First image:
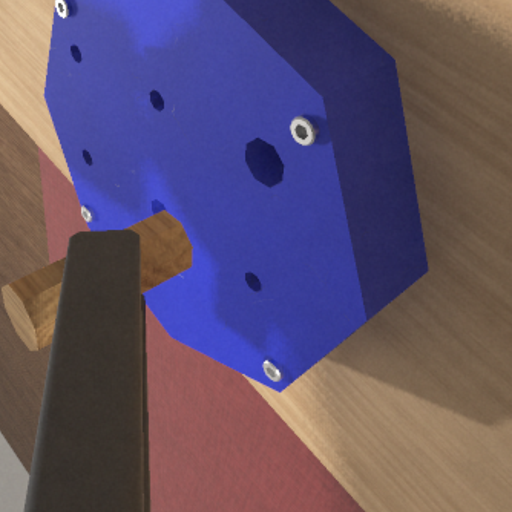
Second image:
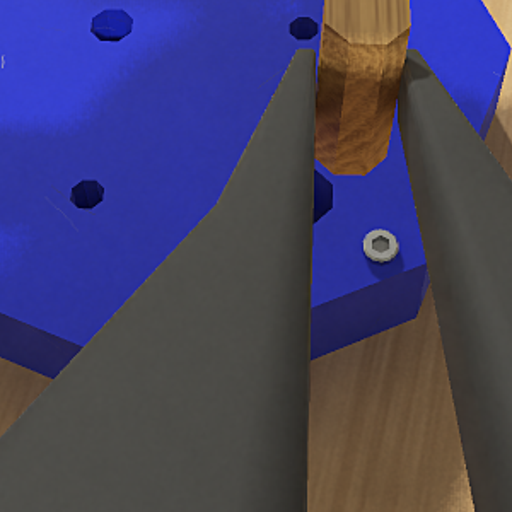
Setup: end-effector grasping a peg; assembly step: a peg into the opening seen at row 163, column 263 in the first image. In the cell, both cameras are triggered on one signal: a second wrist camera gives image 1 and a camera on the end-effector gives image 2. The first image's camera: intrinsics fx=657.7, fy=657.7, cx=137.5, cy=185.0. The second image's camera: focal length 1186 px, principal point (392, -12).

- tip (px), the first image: (172, 240)
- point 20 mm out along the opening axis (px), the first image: (200, 198)
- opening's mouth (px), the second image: (300, 195)
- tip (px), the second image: (348, 143)
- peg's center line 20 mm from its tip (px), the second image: (359, 64)
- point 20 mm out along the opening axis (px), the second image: (302, 138)
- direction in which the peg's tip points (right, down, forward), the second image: [-0.11, 0.66, 0.75]
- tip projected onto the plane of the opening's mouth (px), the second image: (339, 256)
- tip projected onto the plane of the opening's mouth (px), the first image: (309, 161)
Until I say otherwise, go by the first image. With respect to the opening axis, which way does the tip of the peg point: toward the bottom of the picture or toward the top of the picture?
down
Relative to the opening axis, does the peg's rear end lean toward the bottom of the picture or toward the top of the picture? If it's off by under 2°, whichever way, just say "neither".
up
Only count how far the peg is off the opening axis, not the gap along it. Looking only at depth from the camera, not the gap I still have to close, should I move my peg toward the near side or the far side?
Toward the far side.
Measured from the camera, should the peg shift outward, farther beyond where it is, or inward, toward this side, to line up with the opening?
Outward
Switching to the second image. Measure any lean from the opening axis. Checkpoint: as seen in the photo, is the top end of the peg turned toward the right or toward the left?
right
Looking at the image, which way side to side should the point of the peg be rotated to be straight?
Right
